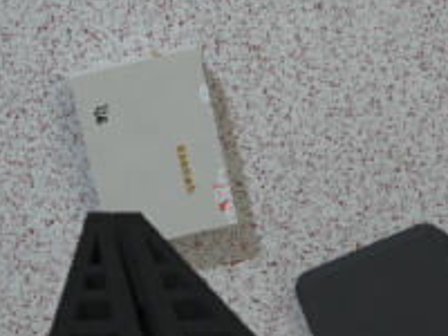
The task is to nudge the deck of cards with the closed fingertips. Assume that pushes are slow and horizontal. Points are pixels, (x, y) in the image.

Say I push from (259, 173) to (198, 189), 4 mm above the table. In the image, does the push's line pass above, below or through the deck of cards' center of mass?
Below it

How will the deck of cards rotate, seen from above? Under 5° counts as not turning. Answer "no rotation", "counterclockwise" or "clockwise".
clockwise
